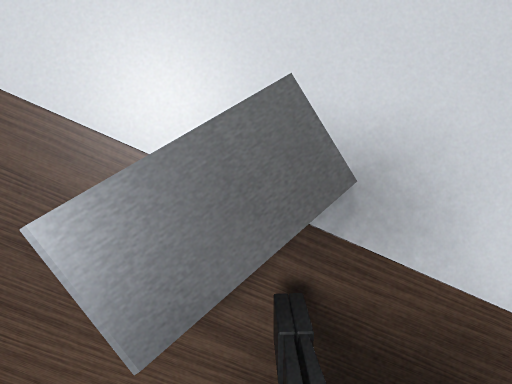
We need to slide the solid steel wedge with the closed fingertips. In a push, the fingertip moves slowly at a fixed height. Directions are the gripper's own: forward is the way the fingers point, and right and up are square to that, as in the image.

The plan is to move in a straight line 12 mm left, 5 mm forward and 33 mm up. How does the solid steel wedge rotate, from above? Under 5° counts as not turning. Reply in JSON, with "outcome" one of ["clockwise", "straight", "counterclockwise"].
{"outcome": "counterclockwise"}

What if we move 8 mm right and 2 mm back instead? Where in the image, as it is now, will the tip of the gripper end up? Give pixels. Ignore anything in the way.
(309, 318)
